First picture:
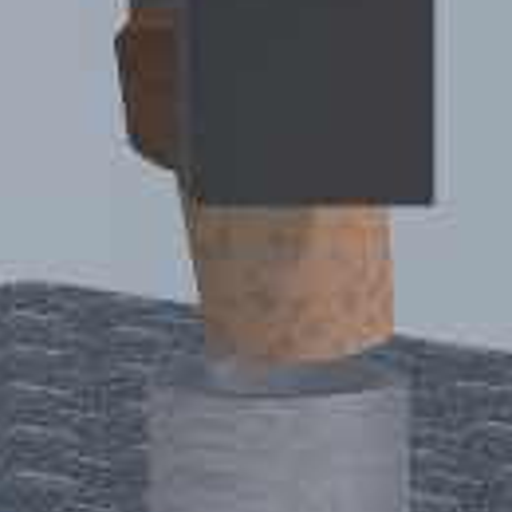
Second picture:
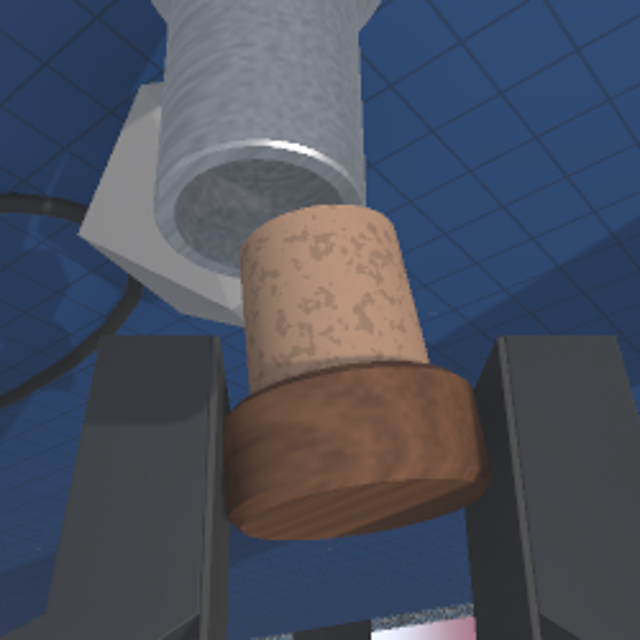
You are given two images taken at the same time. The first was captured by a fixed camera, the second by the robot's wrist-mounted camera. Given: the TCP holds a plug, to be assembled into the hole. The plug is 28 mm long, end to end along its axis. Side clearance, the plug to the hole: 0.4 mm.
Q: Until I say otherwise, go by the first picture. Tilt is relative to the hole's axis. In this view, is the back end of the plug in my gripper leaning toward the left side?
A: Yes
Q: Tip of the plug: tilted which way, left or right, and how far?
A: 5° to the right
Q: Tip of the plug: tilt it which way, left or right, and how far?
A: 5° to the left
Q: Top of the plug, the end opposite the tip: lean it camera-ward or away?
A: Away
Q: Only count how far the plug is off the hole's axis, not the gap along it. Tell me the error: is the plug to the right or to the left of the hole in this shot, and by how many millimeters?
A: To the right, 2.2 millimeters
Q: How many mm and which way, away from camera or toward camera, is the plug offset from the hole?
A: 5.8 mm toward the camera.
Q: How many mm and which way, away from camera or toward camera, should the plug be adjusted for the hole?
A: 5.8 mm away from the camera.
